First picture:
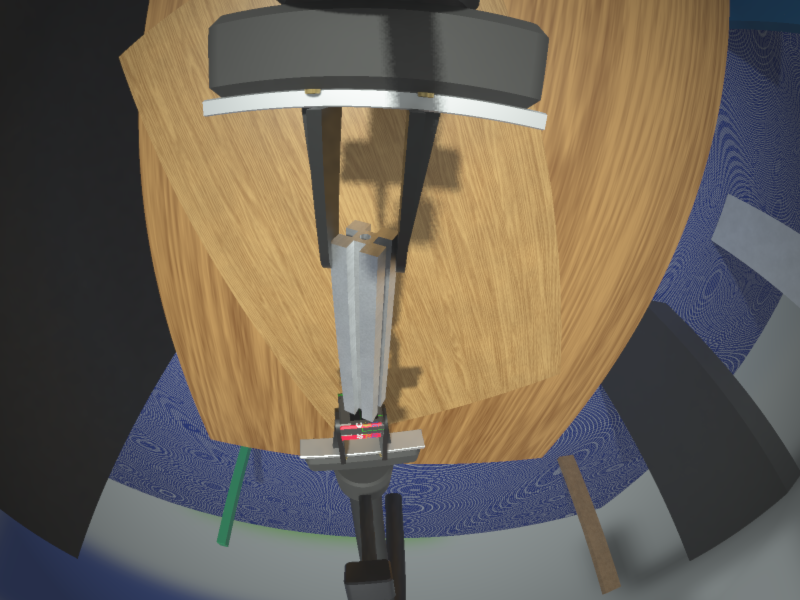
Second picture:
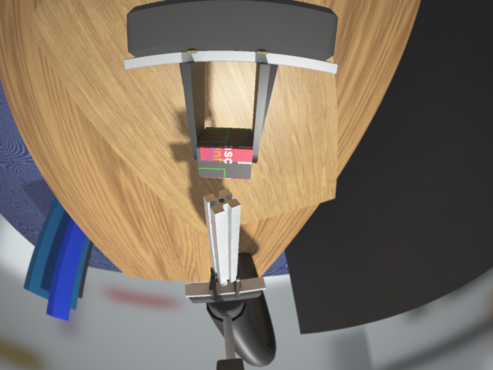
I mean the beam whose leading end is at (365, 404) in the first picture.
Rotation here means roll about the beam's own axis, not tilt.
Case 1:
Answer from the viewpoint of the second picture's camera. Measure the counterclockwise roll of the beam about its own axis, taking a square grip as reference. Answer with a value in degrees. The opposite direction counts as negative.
22
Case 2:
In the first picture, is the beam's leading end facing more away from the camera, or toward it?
Away
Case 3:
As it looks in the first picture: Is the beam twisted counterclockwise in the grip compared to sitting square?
No
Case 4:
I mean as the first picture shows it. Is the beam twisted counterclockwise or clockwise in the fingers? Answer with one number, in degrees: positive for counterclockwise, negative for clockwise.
-22
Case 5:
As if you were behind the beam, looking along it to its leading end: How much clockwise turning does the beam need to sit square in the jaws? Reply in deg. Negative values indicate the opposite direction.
-22
